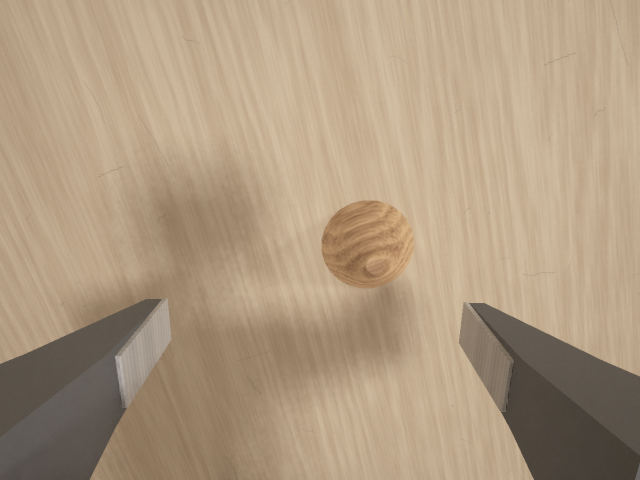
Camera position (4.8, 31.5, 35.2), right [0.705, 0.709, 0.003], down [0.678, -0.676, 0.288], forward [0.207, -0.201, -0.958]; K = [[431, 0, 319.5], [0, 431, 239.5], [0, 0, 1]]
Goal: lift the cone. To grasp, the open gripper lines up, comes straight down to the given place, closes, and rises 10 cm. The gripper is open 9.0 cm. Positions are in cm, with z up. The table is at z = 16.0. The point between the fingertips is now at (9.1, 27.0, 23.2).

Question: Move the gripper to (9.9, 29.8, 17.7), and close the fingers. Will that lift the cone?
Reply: No

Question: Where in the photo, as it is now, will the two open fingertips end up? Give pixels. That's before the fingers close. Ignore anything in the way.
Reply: (268, 227) and (480, 230)
